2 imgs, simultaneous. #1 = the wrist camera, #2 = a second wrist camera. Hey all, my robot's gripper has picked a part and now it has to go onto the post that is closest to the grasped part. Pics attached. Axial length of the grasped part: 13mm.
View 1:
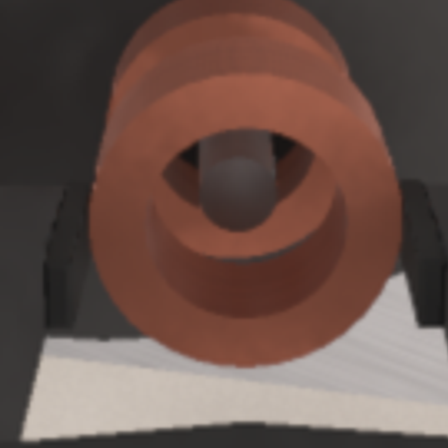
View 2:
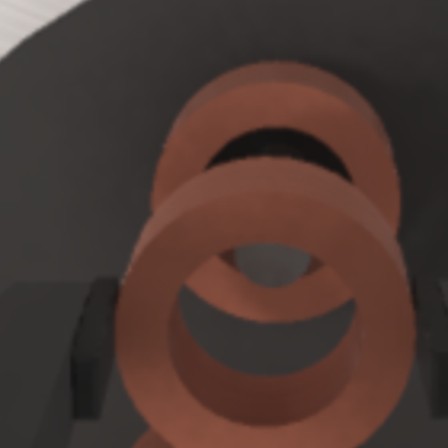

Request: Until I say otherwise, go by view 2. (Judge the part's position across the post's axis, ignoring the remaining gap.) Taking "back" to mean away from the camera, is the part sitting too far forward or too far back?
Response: too far back
